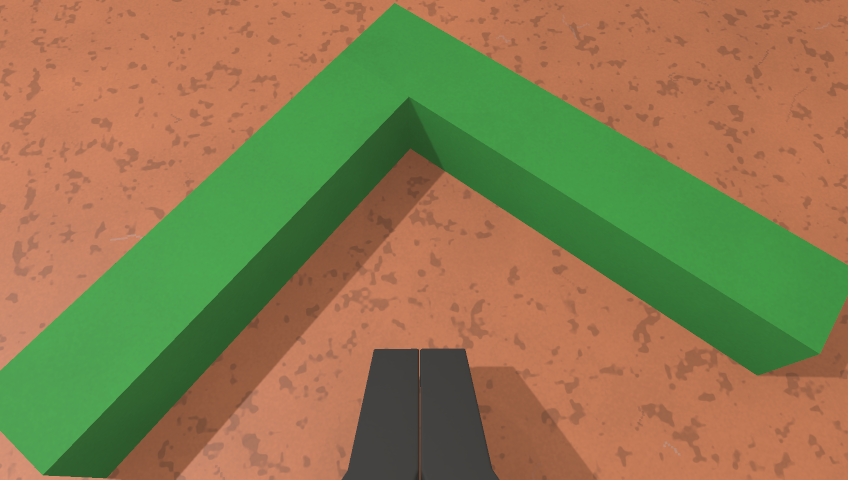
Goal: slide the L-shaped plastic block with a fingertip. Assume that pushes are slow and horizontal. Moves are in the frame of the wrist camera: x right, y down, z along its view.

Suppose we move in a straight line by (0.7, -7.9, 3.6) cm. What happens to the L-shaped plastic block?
It slides, and turns counterclockwise by about 15° (seen from above).
